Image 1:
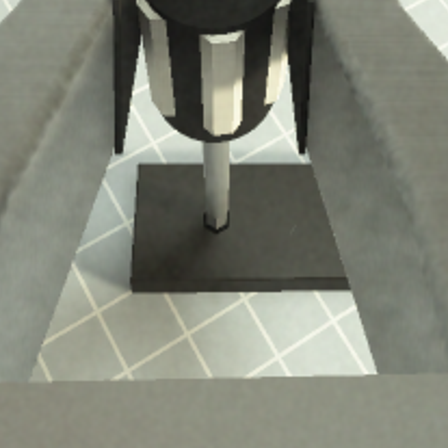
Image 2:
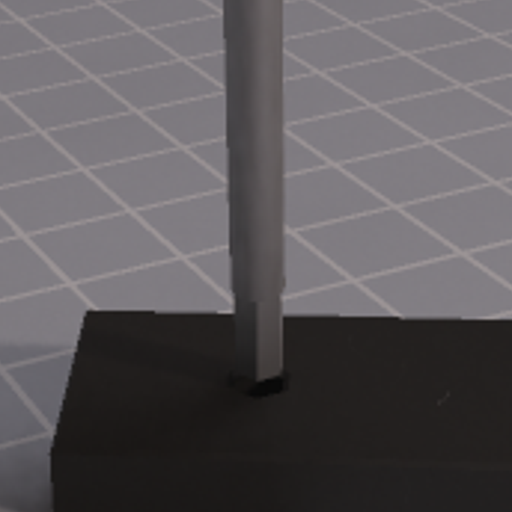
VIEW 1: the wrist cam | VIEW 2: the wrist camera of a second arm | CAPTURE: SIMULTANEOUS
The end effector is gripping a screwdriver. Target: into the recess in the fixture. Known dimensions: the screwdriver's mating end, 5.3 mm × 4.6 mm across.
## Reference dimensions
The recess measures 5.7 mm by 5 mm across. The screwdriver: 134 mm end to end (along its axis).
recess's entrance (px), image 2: [258, 380]
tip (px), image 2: [259, 368]
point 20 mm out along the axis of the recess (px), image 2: [259, 203]
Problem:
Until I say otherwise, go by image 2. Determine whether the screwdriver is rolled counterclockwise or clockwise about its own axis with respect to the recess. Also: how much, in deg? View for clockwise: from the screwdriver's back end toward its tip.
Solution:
0°
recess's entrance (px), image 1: [216, 219]
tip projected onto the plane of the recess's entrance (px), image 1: [216, 220]
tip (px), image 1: [217, 218]
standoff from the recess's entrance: 0.15 cm
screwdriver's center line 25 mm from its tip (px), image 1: [216, 188]
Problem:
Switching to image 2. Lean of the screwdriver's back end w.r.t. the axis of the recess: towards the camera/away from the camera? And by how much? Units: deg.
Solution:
6° towards
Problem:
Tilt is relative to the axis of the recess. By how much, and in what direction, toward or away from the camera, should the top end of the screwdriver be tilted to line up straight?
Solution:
6° away from the camera
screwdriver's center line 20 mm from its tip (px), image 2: [256, 200]
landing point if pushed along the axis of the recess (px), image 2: [259, 380]
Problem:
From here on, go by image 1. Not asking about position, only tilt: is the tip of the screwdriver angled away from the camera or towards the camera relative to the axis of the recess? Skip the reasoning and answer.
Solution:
away
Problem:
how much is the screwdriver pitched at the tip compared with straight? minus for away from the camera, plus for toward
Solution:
-6°
